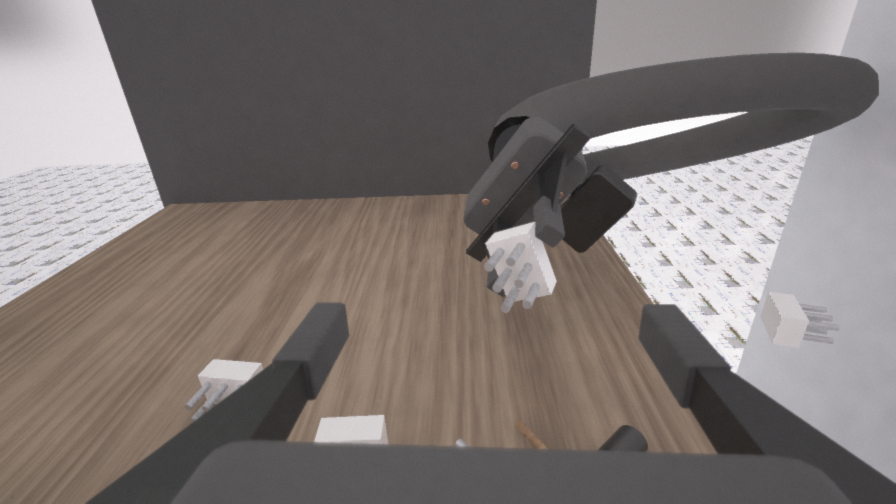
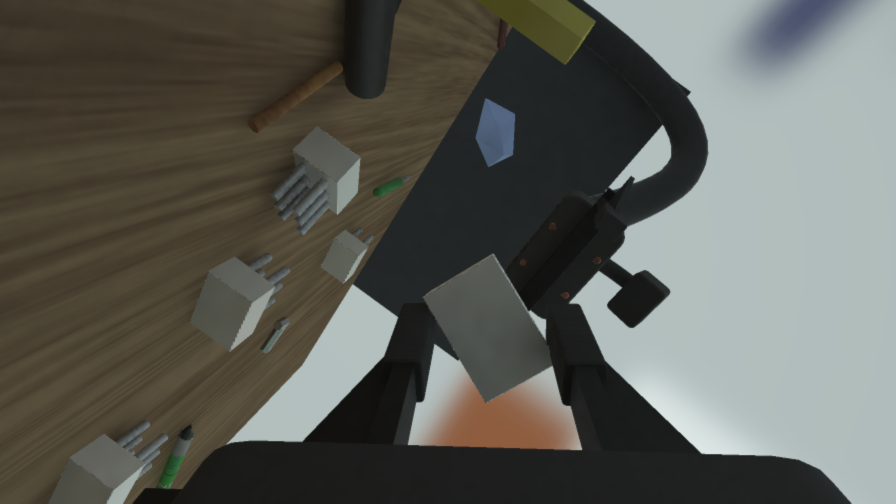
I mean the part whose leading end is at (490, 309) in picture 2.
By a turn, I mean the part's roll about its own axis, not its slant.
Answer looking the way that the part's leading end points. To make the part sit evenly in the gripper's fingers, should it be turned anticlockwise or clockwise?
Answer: clockwise
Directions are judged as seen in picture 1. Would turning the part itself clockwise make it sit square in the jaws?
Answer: no
